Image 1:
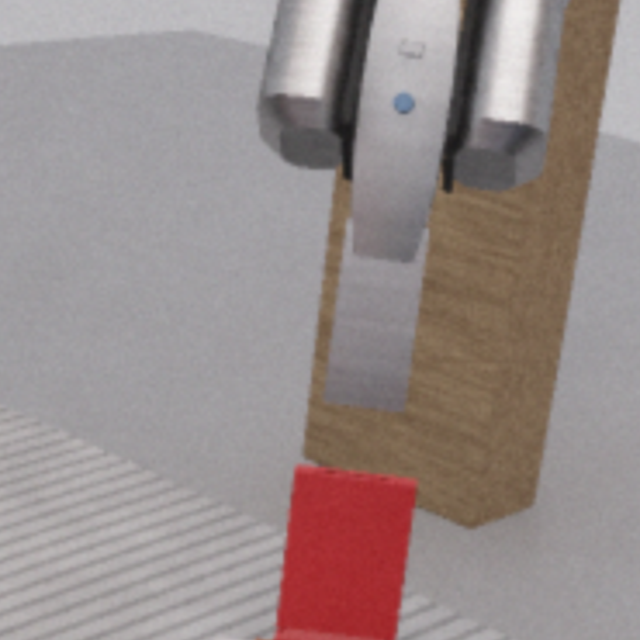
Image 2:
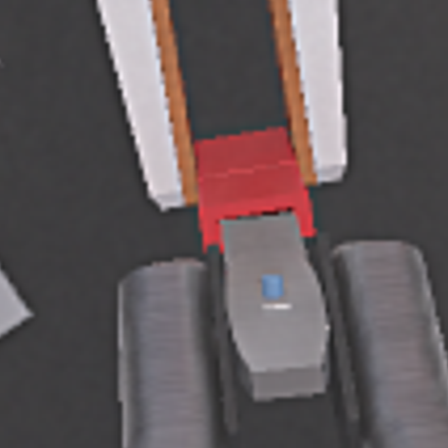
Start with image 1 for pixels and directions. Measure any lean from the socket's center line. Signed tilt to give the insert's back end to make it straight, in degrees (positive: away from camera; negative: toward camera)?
-3°
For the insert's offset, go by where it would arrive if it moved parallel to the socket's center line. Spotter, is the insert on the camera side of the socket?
Yes
